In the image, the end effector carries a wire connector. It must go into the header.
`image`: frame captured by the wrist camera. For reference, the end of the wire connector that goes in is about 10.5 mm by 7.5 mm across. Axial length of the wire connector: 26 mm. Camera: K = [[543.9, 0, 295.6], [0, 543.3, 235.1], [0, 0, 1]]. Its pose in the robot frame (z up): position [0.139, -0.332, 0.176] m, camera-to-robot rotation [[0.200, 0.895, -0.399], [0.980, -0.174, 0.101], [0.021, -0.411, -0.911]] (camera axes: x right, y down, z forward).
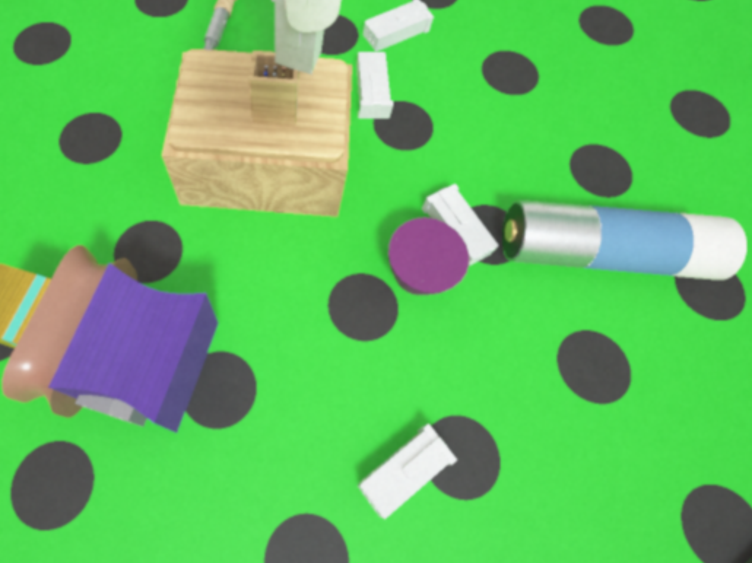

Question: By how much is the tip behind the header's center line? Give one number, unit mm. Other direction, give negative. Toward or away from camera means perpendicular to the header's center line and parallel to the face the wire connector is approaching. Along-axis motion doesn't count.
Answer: 0

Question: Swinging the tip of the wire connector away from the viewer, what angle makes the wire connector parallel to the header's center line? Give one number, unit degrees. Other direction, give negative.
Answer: -8

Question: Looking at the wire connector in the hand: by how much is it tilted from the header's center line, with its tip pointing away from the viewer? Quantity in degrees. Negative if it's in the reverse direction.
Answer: +8

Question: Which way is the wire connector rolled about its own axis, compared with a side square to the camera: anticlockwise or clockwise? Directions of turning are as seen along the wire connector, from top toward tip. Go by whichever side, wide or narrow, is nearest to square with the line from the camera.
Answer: Clockwise

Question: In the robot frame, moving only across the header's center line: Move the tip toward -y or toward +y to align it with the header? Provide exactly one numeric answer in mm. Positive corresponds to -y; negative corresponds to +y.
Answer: +6

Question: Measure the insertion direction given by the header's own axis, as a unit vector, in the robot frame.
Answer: [0.00, 0.00, -1.00]

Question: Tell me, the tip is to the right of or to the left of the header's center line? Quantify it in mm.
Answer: 6 mm right

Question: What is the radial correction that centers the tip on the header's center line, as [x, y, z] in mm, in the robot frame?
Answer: [-1.7, -6.2, 0.0]

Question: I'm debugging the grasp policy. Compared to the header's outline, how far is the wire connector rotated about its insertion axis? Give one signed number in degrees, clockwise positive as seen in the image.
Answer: 15°

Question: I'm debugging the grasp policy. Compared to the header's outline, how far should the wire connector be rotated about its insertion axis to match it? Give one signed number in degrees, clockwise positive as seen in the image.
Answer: -15°

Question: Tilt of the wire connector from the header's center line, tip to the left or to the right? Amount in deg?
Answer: 1° left

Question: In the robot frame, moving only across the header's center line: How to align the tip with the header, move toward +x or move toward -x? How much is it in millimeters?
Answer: 2 mm -x

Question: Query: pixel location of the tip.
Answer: (297, 58)

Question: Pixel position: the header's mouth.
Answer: (274, 66)

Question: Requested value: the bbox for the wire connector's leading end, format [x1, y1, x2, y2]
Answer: [275, 41, 320, 75]

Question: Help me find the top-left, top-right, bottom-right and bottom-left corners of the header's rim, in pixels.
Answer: (256, 54), (295, 57), (293, 79), (253, 76)

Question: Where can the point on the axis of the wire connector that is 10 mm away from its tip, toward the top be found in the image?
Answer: (299, 34)

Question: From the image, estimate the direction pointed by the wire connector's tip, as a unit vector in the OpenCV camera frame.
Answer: [-0.04, 0.28, 0.96]

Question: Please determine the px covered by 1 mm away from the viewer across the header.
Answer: 2.8

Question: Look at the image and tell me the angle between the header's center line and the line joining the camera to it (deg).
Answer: 42

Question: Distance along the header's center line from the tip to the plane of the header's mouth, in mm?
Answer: 4 mm

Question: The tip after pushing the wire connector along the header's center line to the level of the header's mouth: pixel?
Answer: (297, 68)
